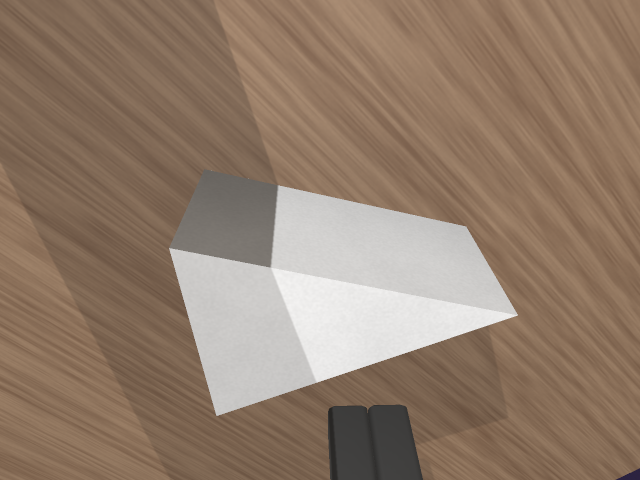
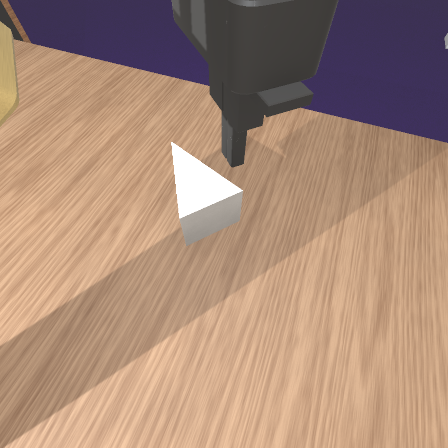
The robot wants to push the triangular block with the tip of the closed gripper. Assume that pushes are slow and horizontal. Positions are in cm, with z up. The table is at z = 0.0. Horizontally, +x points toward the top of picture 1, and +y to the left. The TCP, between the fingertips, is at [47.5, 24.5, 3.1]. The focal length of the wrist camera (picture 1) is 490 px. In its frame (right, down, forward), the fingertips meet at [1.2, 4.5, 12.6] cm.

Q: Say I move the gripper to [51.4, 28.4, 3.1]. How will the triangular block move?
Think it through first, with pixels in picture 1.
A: The push goes from [366, 415] to [190, 297].
In picture 1, it goes mostly left.
The center of mass is at [302, 280]. Projected to the push's height, it's at [302, 311].
The push's line passes below the center of mass.
Pushing left, below the center of mass, turns it clockwise.
Answer: It slides, and turns clockwise by about 45° (seen from above).

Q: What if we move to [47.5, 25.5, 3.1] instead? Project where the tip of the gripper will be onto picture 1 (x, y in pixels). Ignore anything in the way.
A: [326, 416]

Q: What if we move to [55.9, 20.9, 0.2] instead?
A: [531, 49]

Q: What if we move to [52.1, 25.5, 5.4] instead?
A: [335, 343]

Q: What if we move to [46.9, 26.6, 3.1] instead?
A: [281, 432]

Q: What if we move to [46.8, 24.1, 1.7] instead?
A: [371, 393]

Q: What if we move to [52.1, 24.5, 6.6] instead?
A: [407, 399]
